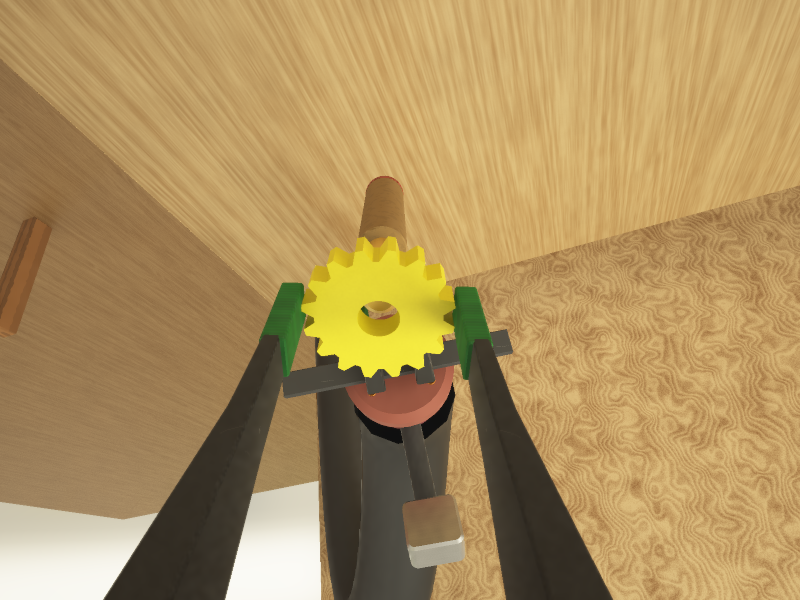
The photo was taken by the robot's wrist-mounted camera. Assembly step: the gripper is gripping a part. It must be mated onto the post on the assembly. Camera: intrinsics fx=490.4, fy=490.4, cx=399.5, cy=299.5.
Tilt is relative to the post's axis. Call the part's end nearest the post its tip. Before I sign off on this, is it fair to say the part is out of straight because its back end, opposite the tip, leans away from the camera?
Yes
